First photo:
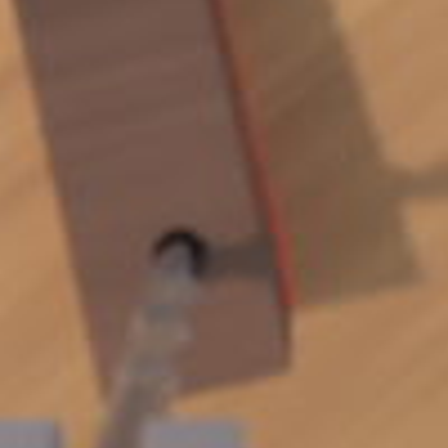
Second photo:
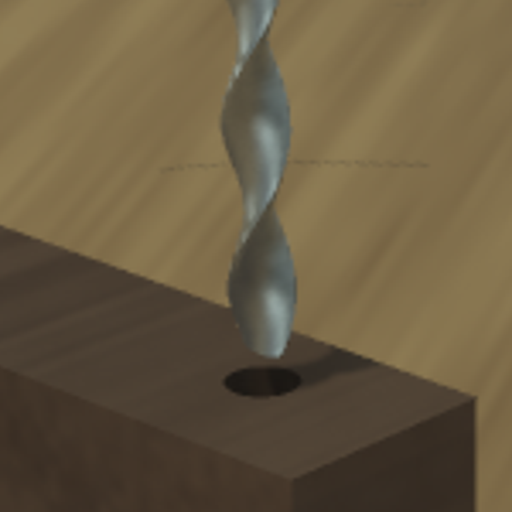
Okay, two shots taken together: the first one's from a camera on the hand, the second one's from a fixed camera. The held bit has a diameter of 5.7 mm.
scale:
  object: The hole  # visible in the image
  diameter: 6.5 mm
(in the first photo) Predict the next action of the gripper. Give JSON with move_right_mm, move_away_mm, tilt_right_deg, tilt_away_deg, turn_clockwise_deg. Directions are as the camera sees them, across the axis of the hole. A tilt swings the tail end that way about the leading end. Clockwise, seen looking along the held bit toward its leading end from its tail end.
{"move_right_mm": 0.0, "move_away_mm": -0.3, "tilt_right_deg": 1, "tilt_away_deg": 1, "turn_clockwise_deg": 0}
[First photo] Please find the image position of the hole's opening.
(180, 257)
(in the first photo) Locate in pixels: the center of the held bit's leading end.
(178, 268)
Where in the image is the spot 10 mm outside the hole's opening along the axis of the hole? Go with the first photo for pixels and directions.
(175, 284)
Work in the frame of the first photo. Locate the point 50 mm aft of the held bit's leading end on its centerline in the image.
(130, 444)
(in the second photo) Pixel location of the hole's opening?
(262, 381)
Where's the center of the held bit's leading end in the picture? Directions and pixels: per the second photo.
(264, 345)
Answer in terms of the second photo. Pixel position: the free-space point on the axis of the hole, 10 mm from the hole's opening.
(261, 268)
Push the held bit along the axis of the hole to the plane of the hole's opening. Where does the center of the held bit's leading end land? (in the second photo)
(264, 382)
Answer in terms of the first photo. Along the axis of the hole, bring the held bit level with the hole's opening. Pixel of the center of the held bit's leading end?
(179, 259)
